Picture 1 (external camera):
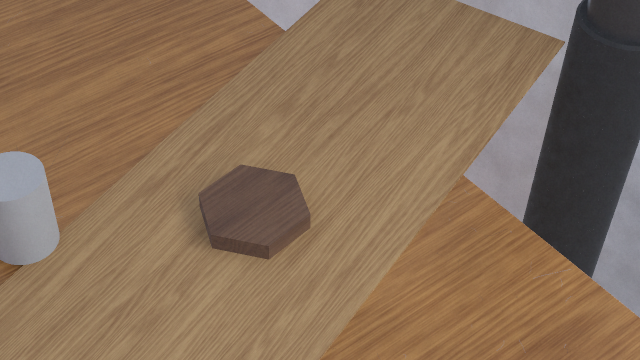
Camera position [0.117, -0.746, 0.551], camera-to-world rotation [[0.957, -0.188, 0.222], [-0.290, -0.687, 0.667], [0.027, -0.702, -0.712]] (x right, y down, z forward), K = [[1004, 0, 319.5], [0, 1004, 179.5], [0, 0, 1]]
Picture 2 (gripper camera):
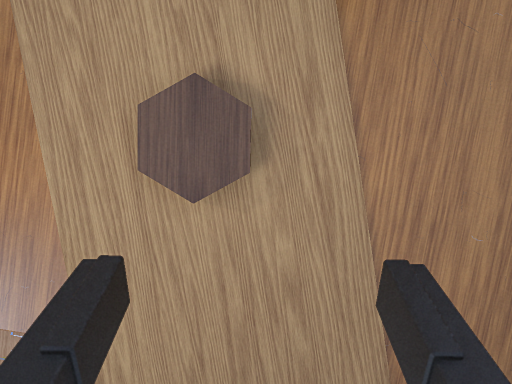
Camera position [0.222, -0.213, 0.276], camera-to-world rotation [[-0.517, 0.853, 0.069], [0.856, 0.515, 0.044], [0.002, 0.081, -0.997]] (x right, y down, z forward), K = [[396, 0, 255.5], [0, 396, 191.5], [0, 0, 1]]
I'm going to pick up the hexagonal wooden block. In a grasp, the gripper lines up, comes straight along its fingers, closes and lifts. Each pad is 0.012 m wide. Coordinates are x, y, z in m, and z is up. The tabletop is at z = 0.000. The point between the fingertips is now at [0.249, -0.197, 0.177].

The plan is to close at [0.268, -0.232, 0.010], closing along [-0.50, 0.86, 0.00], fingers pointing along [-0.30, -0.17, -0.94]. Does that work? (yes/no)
no
